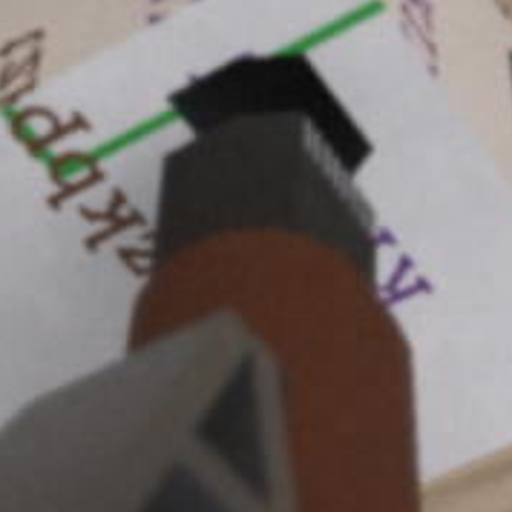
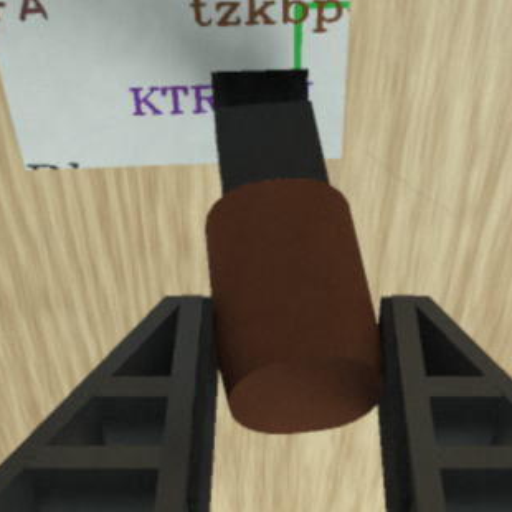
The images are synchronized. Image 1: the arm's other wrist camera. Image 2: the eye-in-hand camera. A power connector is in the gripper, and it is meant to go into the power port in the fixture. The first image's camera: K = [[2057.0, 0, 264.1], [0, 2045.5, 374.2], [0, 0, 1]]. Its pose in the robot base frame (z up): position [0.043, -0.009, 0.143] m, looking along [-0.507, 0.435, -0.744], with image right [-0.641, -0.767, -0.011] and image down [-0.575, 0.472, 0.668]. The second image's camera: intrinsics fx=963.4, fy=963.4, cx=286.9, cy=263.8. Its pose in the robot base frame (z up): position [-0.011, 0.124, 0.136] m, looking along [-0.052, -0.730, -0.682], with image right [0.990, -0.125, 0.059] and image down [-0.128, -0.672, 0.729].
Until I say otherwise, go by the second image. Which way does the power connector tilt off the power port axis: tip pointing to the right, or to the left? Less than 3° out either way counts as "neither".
left

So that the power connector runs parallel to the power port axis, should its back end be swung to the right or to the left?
left

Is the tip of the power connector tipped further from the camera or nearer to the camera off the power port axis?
nearer

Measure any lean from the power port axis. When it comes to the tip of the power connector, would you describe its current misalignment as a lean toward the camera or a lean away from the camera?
Toward

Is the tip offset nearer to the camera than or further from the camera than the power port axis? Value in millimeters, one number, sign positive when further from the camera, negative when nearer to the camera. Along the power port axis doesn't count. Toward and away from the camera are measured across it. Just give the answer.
0
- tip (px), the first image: (277, 191)
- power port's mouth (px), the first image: (278, 133)
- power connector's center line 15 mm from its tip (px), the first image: (273, 328)
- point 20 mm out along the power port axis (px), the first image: (276, 323)
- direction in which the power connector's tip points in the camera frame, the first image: [0.02, -0.61, 0.79]
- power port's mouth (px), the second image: (260, 99)
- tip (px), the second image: (263, 130)
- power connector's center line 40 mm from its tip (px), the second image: (303, 376)
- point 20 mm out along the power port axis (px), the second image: (266, 198)
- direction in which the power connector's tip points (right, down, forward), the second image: [-0.12, -0.74, 0.66]
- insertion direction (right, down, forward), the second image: [-0.06, -0.73, 0.68]
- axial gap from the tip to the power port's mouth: 7 mm
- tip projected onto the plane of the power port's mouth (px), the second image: (260, 99)
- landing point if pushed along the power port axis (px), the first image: (278, 132)
